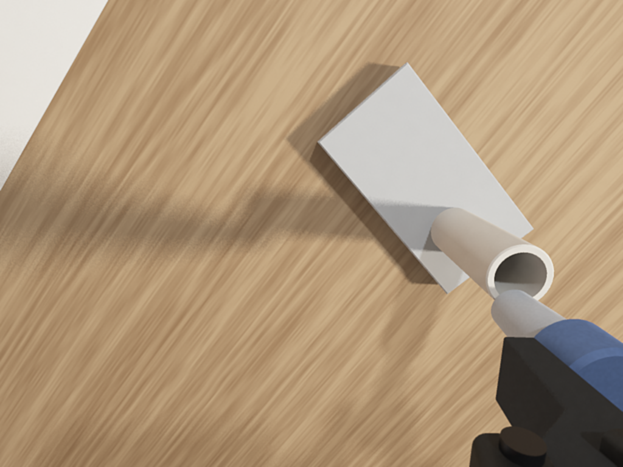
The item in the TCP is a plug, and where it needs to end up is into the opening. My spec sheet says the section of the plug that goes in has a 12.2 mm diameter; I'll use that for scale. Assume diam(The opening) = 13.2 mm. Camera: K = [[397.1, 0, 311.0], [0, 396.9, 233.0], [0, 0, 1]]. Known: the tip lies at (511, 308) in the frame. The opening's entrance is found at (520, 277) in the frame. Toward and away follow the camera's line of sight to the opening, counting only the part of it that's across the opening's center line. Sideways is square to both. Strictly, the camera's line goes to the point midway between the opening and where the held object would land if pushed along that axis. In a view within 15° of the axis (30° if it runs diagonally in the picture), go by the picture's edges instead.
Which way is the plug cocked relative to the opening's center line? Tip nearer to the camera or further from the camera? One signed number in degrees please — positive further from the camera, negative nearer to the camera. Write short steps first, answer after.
If it were straight, the plug would be seen about 36° from end-on
It's seen about 36° from end-on
Its tail end leans 36 - 36 = 0°
=> 0
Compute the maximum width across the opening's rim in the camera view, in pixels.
55 px
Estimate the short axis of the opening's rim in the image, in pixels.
47 px
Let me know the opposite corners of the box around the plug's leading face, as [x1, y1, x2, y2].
[490, 289, 532, 327]
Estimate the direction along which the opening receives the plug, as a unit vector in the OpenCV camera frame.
[0.00, -0.25, 0.97]
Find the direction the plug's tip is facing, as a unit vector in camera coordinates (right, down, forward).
[0.00, -0.25, 0.97]
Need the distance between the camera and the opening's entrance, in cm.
11.2 cm
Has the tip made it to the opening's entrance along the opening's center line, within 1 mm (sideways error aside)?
yes
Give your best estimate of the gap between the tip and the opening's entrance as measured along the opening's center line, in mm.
0.2 mm
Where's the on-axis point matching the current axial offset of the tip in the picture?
(520, 277)
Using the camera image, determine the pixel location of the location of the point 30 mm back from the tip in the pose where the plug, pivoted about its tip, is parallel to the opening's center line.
(592, 381)
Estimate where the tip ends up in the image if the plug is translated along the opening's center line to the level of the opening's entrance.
(511, 308)
